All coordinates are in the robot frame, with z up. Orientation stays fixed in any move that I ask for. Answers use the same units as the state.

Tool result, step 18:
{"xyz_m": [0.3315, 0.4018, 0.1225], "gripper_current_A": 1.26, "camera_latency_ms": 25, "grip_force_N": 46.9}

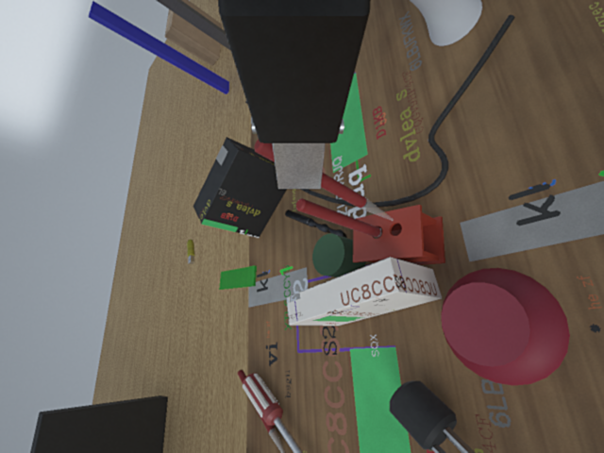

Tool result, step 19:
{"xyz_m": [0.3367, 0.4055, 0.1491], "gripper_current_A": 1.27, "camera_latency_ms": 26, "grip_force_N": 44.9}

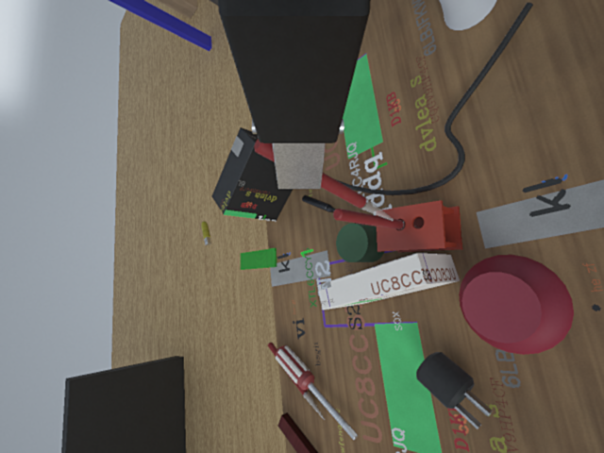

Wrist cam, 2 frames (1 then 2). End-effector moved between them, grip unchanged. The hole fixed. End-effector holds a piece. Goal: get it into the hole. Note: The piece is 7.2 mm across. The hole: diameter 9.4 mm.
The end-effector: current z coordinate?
0.1491

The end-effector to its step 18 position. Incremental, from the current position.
[-0.0052, -0.0037, -0.0266]

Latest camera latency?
26 ms

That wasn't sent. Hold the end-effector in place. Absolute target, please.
[0.3367, 0.4055, 0.1491]
